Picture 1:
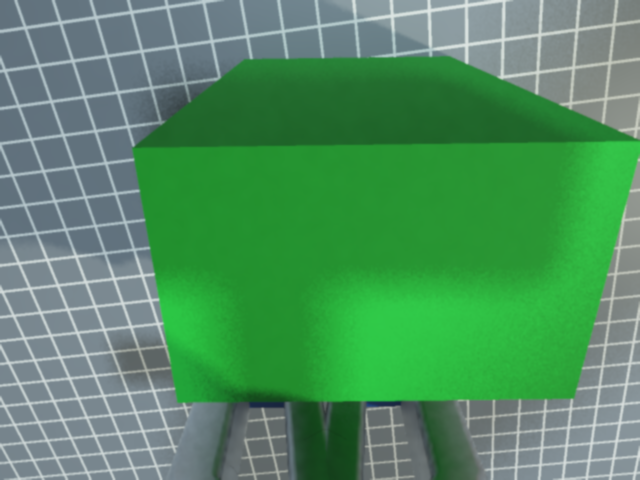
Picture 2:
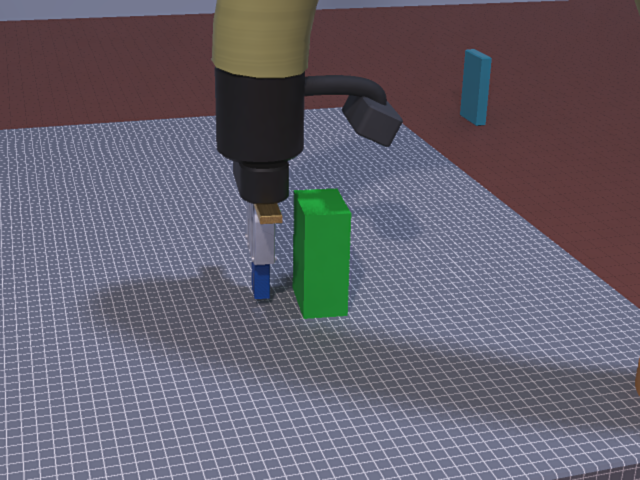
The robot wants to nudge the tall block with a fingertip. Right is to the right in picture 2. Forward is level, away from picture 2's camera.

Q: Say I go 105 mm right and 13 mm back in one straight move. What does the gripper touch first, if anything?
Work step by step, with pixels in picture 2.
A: Path of the gripper's tip: [260, 293] to [397, 303]
Height above the table: 7 mm to 7 mm
After 21 mm, a finger hits the tall block at [300, 252].
Answer: The tall block
